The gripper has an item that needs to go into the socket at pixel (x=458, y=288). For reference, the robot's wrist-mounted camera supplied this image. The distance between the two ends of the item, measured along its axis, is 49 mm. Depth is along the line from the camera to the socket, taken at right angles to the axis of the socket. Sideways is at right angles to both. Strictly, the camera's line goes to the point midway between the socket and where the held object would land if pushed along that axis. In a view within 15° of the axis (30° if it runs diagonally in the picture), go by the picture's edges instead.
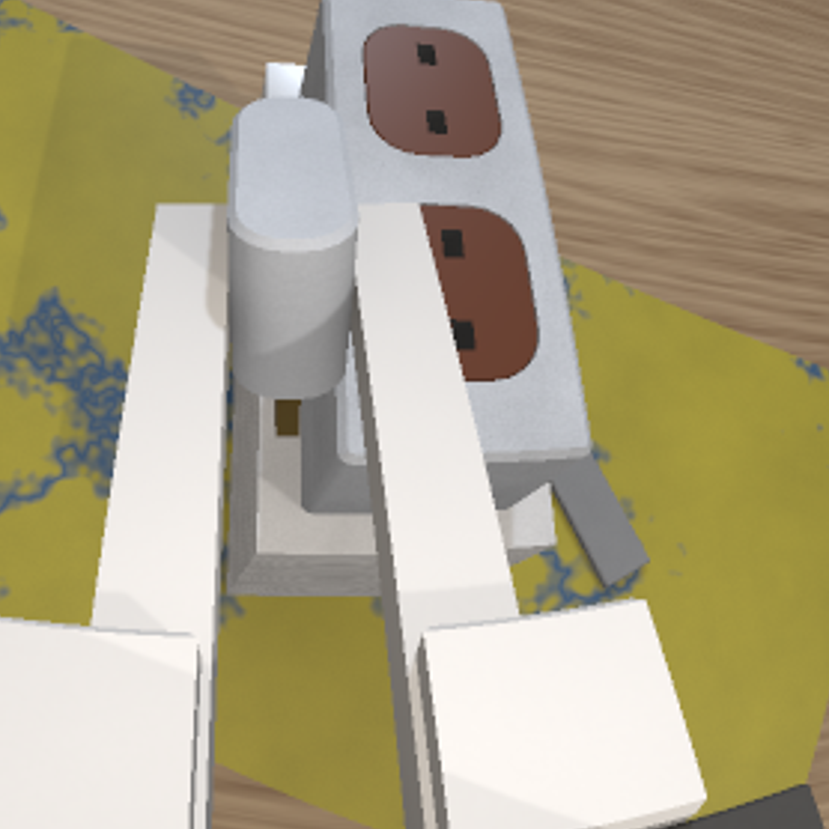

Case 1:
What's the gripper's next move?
Swing the item's top 16 degrees right and 16 degrees toward the camera, pivoting on its leading end. Shift the item 20.9 mm right and 39.0 mm away from the camera. Then guide it straight in.

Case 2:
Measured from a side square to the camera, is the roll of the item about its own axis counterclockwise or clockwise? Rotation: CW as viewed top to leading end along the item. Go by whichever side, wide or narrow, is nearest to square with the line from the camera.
Counterclockwise

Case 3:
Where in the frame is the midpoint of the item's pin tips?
(285, 379)

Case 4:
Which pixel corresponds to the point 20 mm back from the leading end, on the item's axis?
(287, 300)

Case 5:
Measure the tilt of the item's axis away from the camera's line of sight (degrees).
43

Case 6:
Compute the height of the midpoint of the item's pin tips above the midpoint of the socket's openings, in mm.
6.2

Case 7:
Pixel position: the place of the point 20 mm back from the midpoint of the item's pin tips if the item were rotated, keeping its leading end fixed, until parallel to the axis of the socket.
(302, 336)

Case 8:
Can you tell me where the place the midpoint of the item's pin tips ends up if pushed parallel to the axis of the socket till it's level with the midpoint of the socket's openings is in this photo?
(280, 390)

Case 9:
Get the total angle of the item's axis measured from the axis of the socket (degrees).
22
